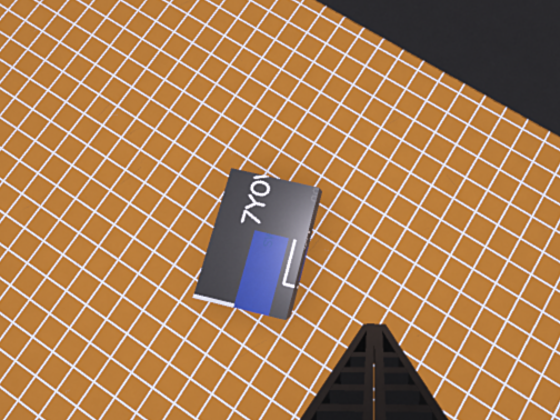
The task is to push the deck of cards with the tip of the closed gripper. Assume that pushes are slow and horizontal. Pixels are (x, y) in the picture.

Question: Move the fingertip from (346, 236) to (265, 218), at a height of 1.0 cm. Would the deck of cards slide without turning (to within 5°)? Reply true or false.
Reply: false
